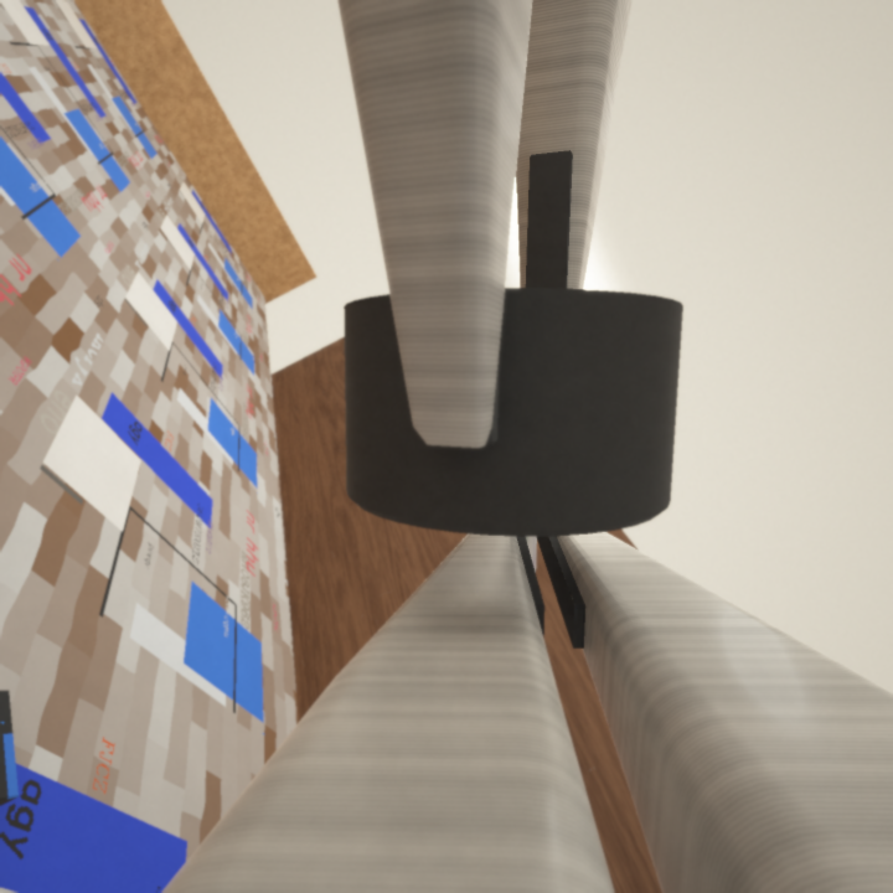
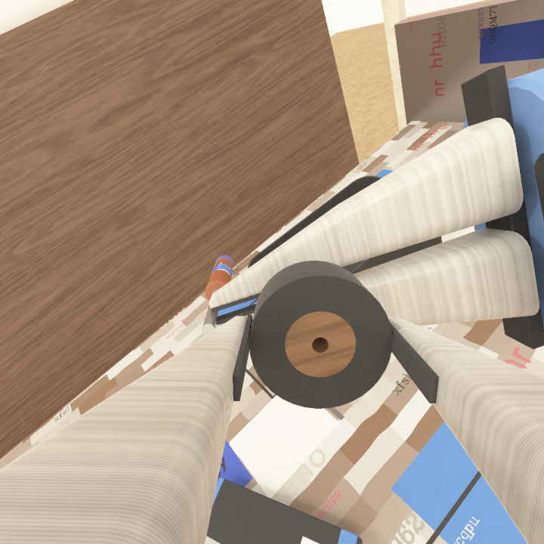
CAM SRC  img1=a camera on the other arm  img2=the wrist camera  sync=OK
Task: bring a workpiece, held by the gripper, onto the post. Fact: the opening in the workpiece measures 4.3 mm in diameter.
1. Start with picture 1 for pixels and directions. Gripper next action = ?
Swing the workpiece's back end 6° nearer to the camera, pivoting on its leading end. Shift the workpiece 3.3 mm to the right and 33.7 mm further from the camera. Then guide it straight on.
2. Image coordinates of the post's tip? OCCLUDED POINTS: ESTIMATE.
(527, 446)
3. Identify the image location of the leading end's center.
(503, 494)
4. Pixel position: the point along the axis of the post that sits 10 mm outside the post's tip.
(528, 390)
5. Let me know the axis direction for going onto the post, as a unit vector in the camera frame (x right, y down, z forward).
[0.02, 0.97, 0.24]
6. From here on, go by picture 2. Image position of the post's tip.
(208, 329)
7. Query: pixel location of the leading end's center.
(312, 317)
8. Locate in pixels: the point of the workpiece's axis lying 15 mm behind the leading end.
(317, 335)
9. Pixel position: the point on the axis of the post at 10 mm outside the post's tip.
(205, 341)
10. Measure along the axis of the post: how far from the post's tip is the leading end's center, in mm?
2.1 mm
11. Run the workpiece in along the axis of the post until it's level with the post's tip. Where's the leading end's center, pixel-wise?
(311, 315)
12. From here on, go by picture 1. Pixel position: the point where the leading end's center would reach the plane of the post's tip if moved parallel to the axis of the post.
(503, 510)
